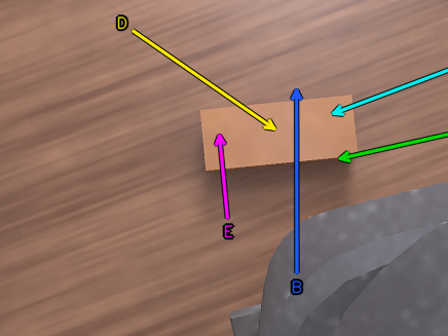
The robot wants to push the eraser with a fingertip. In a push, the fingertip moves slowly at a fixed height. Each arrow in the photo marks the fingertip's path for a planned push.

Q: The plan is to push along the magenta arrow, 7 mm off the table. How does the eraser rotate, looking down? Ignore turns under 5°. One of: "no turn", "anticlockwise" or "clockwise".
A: clockwise
